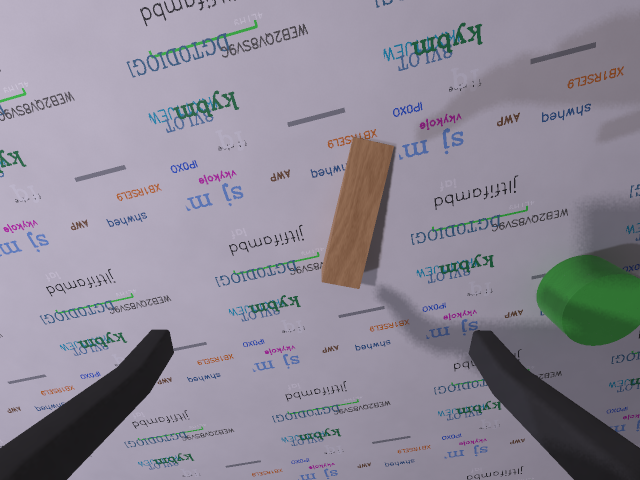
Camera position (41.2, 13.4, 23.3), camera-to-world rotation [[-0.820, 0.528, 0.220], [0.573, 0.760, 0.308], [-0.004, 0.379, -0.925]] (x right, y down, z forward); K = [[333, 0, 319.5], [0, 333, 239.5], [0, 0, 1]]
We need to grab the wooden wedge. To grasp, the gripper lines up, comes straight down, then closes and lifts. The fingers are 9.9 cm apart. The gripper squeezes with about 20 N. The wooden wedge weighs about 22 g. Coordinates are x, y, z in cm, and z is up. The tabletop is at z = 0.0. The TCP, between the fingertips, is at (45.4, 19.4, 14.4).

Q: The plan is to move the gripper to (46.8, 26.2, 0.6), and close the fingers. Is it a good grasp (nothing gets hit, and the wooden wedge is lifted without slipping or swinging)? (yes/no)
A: no

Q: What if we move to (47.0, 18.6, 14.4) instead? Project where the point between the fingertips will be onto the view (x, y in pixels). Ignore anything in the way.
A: (269, 347)

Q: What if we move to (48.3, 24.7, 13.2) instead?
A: (336, 436)

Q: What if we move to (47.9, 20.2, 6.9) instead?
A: (293, 283)

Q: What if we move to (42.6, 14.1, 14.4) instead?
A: (293, 158)

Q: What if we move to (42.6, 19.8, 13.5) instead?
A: (394, 294)

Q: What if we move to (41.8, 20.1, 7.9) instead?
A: (389, 230)

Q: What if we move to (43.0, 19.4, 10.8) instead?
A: (368, 257)

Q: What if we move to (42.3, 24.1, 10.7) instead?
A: (436, 325)
